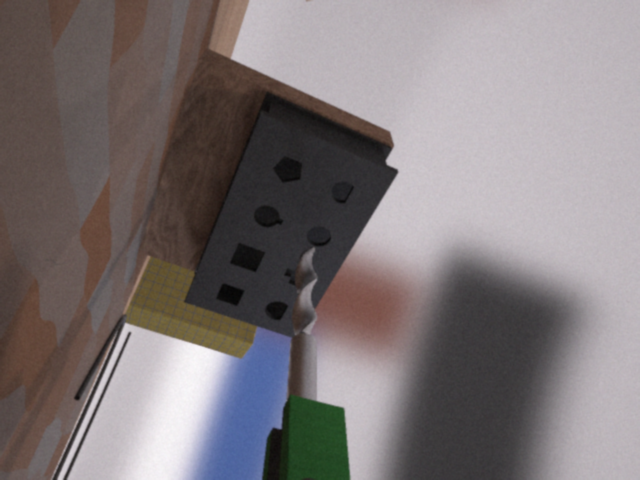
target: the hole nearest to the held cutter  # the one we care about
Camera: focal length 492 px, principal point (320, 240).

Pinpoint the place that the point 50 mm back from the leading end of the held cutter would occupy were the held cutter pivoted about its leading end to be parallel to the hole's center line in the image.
(303, 338)
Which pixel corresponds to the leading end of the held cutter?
(307, 253)
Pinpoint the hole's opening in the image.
(318, 236)
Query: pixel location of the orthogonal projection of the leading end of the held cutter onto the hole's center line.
(318, 257)
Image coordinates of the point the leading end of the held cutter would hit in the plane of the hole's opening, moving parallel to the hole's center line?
(308, 232)
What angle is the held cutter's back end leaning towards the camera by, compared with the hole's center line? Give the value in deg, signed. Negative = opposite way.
1
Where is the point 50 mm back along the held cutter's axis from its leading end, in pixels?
(303, 337)
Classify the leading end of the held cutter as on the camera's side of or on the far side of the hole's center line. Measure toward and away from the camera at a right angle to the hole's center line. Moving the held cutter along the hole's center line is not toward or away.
camera's side
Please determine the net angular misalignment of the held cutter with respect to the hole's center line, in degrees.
1°
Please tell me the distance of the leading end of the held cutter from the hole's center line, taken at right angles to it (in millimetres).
5.4 mm
